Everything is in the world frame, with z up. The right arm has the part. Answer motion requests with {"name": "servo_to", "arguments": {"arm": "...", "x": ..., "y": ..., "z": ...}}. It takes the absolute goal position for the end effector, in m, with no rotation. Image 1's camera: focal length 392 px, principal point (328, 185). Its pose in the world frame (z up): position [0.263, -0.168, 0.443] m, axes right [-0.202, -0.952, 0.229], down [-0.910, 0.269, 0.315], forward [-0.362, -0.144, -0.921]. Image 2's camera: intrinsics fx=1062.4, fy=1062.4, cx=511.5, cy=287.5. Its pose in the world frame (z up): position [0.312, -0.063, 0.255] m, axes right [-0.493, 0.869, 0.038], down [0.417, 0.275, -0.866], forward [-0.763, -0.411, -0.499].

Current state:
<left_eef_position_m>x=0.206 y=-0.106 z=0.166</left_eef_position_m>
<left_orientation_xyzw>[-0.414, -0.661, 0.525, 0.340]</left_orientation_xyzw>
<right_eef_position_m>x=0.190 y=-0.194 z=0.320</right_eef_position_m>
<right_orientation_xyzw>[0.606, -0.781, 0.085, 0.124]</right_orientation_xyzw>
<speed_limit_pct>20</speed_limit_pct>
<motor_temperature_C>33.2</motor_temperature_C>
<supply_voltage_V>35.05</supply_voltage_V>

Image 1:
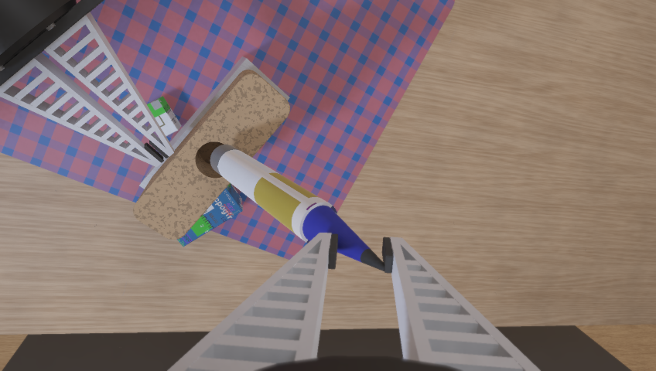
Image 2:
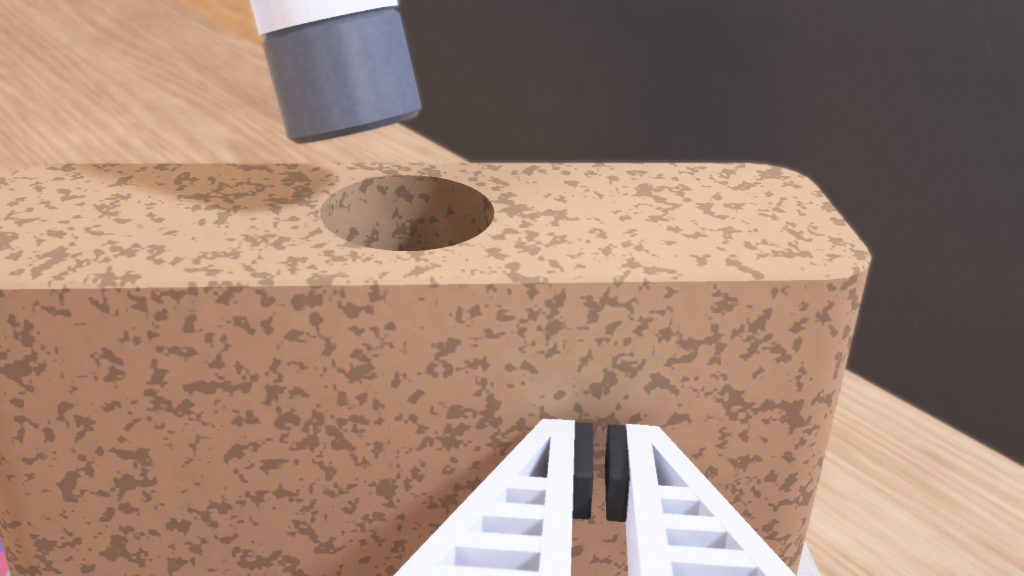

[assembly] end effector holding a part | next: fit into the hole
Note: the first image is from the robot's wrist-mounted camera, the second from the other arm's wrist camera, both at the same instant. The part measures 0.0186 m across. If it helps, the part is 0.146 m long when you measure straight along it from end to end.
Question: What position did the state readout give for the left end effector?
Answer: x=0.206 y=-0.106 z=0.166
